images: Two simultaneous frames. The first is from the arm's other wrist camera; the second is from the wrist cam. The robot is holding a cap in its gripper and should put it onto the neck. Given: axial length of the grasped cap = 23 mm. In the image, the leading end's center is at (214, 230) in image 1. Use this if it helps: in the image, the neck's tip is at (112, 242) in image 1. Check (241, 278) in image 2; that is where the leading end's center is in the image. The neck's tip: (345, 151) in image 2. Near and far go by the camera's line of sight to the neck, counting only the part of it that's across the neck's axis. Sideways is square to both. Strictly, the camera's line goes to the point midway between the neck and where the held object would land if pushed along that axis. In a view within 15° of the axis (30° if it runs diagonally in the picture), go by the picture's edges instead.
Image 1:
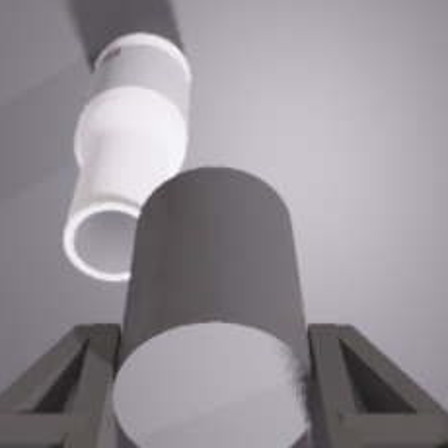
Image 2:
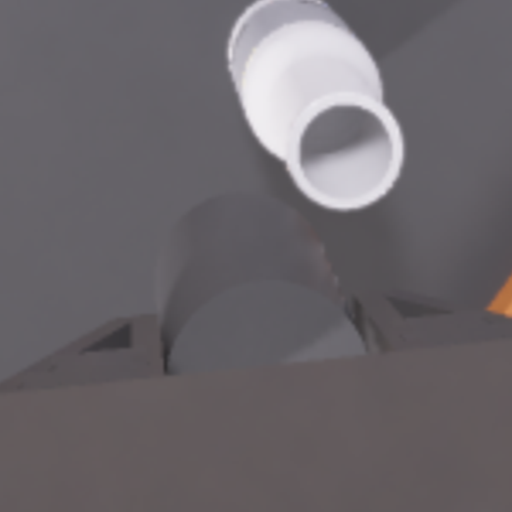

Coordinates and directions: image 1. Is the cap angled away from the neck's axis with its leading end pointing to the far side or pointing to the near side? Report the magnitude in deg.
0.0°
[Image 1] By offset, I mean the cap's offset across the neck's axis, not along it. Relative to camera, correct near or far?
Far
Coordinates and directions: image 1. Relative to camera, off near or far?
Near
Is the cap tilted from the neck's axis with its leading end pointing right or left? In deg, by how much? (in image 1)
0.0°
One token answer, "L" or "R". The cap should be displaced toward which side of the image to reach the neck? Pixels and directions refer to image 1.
L
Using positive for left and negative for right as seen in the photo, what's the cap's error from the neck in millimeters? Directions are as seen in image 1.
-12.4 mm
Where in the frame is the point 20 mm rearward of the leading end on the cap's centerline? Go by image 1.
(214, 372)
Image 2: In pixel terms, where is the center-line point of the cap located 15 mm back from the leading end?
(257, 343)
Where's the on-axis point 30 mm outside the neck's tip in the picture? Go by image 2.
(404, 255)
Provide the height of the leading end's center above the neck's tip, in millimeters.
8.8 mm
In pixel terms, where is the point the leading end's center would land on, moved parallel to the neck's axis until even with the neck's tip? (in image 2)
(233, 246)
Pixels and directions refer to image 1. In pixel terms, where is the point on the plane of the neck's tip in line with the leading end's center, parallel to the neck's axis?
(214, 184)
